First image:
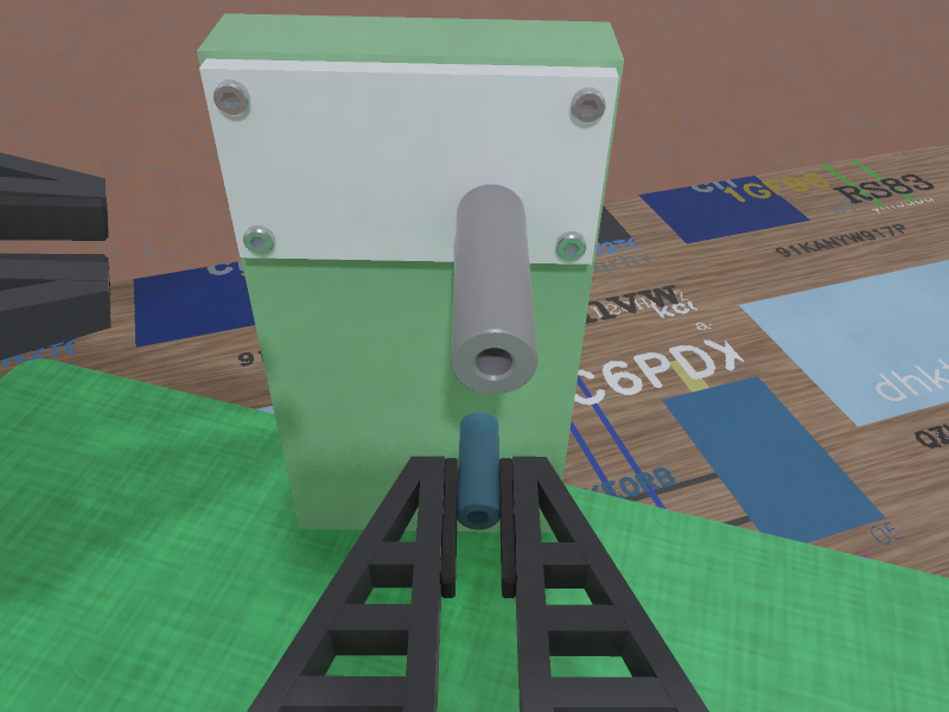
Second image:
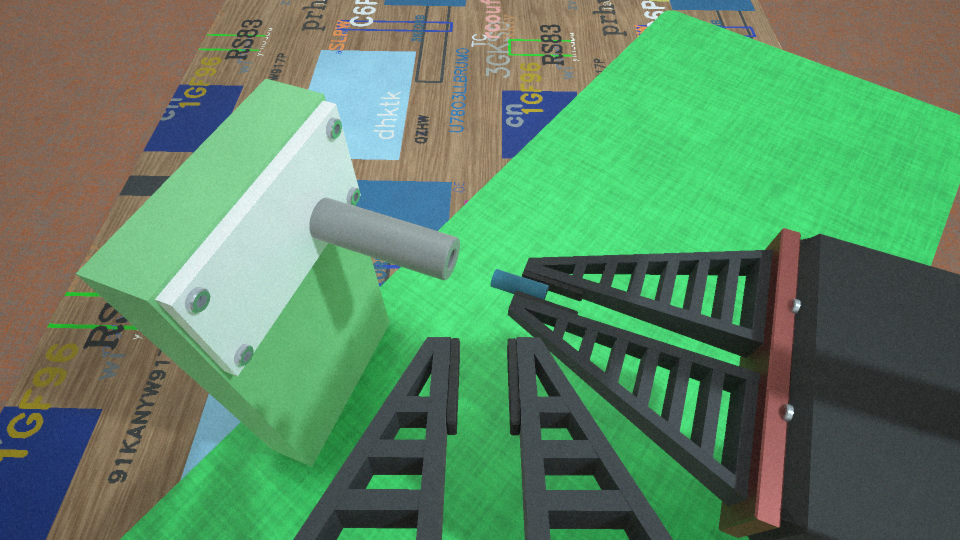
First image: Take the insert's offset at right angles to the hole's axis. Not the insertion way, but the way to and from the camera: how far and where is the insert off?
1 mm too close to the camera

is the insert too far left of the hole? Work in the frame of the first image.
yes

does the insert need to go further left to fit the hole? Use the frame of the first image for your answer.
no

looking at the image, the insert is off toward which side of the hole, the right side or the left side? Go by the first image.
the left side
